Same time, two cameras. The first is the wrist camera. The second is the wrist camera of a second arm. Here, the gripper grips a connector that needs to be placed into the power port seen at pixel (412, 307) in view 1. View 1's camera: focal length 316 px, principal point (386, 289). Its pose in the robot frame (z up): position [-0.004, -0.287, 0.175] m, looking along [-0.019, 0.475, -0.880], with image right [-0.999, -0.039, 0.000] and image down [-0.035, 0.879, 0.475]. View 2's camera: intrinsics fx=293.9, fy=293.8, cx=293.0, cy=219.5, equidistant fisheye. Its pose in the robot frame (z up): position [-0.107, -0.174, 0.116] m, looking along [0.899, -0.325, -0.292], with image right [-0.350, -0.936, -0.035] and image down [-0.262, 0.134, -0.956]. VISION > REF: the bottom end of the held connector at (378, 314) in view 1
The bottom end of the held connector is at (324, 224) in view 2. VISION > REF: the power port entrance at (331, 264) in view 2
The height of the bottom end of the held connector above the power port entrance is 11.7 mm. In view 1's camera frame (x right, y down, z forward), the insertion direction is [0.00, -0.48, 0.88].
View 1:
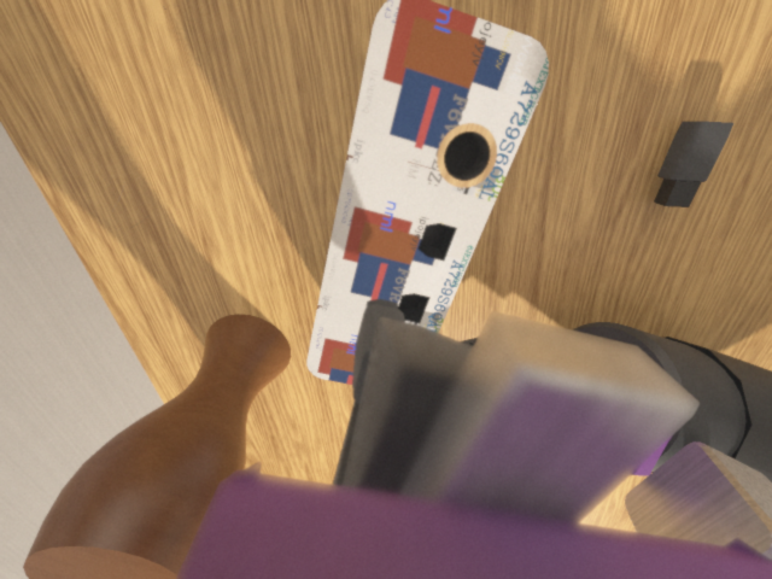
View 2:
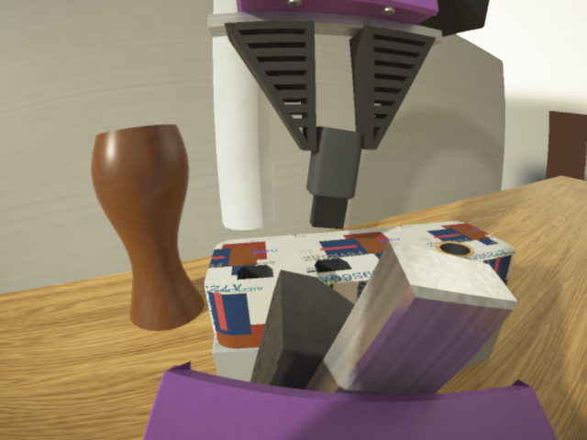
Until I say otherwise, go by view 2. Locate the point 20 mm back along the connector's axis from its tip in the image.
(332, 176)
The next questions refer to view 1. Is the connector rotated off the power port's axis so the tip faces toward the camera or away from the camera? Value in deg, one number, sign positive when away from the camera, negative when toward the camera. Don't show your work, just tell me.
8
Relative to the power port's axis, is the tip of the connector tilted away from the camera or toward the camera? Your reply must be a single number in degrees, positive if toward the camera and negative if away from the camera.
-8
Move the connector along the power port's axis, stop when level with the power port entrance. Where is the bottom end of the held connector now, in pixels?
(378, 298)
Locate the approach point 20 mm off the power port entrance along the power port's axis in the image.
(416, 338)
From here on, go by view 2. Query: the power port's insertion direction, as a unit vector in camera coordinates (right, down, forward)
[0.04, 0.96, 0.29]
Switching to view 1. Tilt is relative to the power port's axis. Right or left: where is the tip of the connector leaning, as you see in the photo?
left
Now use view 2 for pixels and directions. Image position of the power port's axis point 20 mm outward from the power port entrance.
(332, 214)
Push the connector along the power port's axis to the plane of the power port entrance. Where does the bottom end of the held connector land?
(324, 250)
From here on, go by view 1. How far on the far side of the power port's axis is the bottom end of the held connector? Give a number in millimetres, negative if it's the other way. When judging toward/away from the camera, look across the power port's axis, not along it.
-5.0
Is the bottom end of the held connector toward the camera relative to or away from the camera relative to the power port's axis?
Toward
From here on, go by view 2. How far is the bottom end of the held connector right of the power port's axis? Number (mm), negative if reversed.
-2.8
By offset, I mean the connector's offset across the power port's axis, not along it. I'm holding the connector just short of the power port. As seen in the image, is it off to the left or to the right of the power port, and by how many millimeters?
To the left, 2.8 mm
